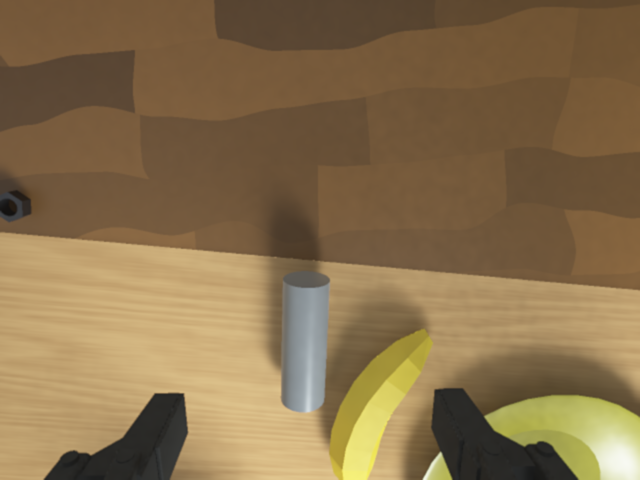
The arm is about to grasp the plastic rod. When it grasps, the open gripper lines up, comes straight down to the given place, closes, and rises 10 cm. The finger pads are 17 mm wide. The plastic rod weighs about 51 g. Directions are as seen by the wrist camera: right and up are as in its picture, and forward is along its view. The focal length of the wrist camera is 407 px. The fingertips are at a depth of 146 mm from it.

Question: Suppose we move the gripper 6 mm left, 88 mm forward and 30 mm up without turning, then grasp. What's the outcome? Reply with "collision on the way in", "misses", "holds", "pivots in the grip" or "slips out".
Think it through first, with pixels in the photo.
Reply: Open fingertips: [227, 294] and [380, 292]
Their height above the table: 33 mm
Way in: clear.
Between the pads: nothing. They close 3 mm short of it.
Answer: misses

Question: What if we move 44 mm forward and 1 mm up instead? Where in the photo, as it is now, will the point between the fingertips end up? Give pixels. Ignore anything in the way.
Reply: [312, 369]

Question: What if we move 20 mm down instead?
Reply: [310, 466]

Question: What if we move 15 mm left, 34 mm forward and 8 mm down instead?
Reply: [279, 395]

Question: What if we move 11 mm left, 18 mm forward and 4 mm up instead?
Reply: [285, 382]
